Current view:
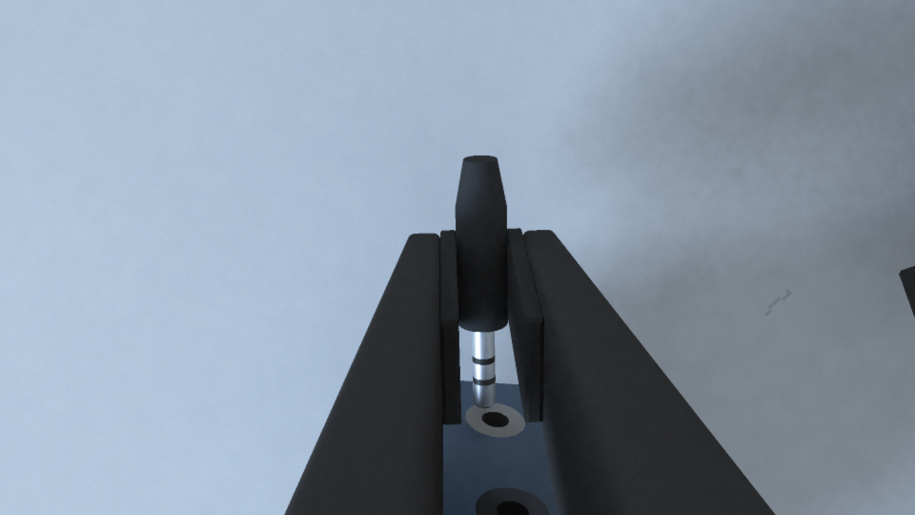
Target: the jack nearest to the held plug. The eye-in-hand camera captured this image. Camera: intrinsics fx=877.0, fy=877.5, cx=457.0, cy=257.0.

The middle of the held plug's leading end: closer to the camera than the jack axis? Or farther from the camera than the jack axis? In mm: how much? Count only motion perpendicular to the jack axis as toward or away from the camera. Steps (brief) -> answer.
Tip at (484, 404), jack at (495, 419)
Gap along the axis ≈ 1.3 mm
Pushed straight in, it lands at (483, 411)
Its miss has a component of 5.5 px farther from the camera
Scale that way ≈ 3.53 px/mm
Offset = 5.5 / 3.53 = 1.6 mm
Answer: Farther, 1.6 mm

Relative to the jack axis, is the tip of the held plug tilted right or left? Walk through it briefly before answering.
Tip at (484, 404)
30 mm back along its center line: (481, 221)
If it were straight, that would be at (512, 227)
The difference has a component of 32.3 px left
At about 6.94 px/mm, that's 32.3 / 6.94 = 4.7 mm
Its tail end leans asin(4.7 / 30) = 9° that way, so its tip points right
Answer: Right

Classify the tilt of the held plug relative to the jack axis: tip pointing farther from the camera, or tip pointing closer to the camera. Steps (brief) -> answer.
If it were straight, the held plug would be seen about 58° from end-on
It's seen about 61° from end-on
Its tail end leans 61 - 58 = 3° farther from the camera, so its tip points closer to the camera
Answer: Closer

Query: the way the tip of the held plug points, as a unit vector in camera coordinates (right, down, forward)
[0.03, 0.94, 0.33]
